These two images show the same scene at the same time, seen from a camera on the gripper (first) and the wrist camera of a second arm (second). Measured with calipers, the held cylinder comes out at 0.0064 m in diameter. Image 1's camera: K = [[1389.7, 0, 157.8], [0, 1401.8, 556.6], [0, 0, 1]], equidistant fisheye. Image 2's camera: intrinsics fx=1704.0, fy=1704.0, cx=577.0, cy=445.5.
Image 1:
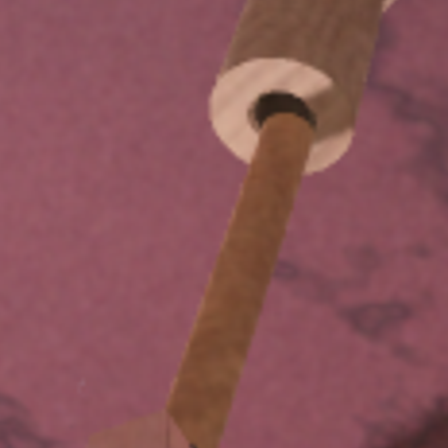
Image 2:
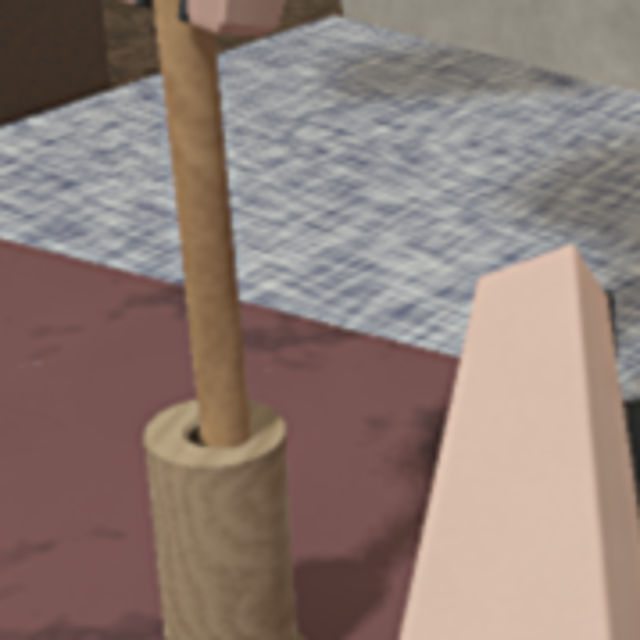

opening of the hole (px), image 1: (281, 118)
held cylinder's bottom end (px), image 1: (288, 133)
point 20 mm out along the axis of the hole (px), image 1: (248, 227)
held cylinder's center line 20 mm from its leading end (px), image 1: (252, 243)
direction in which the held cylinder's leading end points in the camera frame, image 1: [0.26, -0.81, 0.53]
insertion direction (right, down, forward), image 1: [0.24, -0.81, 0.54]
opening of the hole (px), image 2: (215, 430)
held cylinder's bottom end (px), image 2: (226, 435)
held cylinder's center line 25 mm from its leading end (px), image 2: (208, 257)
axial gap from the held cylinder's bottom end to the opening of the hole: 0.0 cm
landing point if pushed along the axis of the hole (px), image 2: (226, 437)
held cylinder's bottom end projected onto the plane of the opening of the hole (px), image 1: (288, 132)

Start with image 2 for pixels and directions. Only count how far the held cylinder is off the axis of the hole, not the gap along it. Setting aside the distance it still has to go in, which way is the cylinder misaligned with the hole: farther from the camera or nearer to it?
Nearer

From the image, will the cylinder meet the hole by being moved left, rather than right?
Yes

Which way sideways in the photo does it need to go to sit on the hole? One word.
left

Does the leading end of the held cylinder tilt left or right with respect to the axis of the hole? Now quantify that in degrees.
right, 1°

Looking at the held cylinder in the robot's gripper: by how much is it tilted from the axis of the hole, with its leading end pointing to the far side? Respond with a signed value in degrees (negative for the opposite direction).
1
